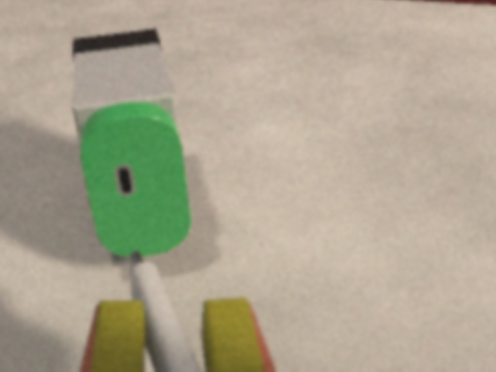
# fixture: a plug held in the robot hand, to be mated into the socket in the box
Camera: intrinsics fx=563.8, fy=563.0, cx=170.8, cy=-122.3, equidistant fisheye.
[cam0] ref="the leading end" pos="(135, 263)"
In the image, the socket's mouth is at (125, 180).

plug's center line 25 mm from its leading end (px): (168, 350)
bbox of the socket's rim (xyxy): [118, 167, 132, 193]
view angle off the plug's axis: 46°
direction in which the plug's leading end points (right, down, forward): [-0.28, -0.09, 0.96]
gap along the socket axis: 35.6 mm
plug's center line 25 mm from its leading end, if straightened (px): (147, 351)
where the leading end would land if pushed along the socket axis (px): (123, 175)
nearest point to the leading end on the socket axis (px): (136, 269)
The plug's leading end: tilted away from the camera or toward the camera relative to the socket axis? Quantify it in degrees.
toward, 2°
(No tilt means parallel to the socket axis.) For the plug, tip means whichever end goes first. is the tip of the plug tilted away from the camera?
no
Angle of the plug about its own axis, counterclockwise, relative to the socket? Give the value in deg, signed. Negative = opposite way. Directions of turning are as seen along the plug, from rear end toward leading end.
-7
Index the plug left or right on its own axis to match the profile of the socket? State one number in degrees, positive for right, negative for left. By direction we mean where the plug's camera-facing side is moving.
-7
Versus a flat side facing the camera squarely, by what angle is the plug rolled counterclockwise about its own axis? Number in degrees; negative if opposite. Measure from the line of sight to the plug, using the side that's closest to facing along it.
-12
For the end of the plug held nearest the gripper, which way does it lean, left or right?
right
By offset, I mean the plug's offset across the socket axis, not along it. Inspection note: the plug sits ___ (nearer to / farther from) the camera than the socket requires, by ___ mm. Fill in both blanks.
Nearer to, 1.8 mm
